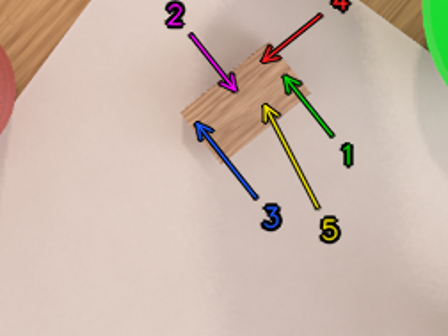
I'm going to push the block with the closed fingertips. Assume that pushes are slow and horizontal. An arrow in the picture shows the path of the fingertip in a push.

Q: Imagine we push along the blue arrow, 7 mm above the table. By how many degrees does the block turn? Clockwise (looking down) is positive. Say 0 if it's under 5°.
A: 44
